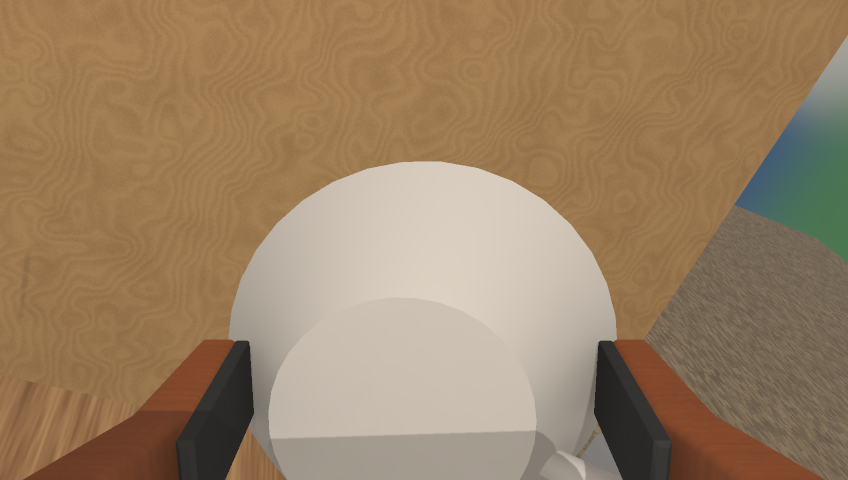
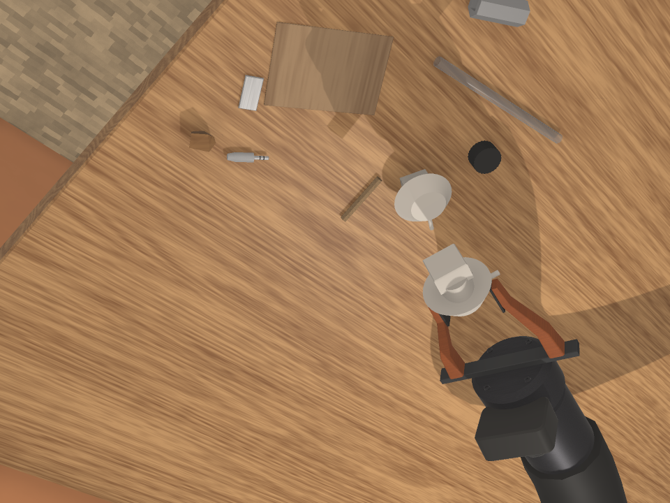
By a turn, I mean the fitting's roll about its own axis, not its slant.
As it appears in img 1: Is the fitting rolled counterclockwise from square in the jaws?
No
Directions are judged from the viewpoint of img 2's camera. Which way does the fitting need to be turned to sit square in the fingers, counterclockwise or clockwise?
Clockwise
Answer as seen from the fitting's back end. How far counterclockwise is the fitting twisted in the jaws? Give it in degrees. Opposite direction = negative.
-25
